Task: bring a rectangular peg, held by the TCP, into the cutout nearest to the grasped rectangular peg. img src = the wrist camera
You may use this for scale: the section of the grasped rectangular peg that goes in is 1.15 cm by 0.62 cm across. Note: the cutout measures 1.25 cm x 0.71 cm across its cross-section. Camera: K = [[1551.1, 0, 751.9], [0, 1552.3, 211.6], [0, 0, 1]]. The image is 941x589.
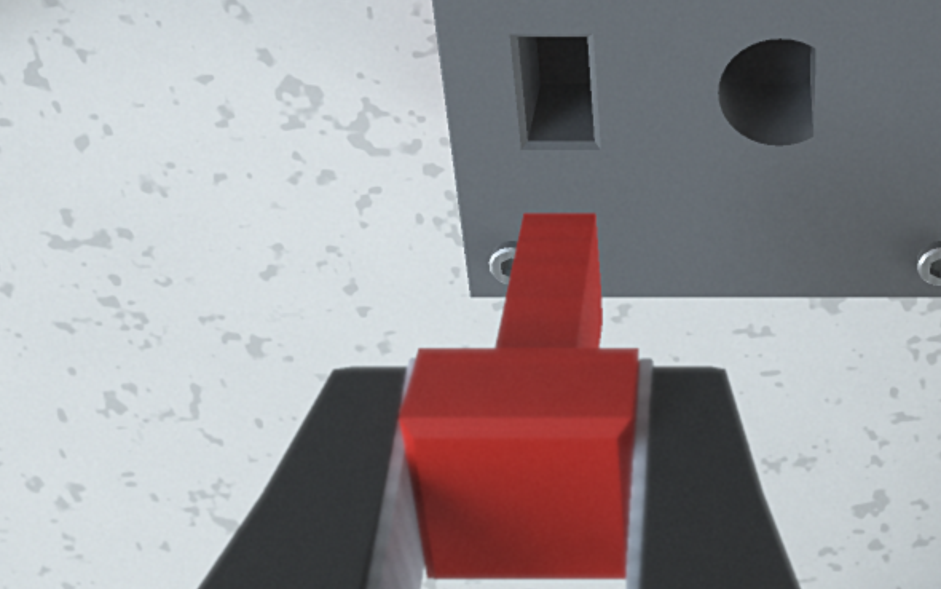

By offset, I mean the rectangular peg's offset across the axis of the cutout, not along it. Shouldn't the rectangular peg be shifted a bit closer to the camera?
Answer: No
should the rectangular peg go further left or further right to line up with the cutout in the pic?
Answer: further left
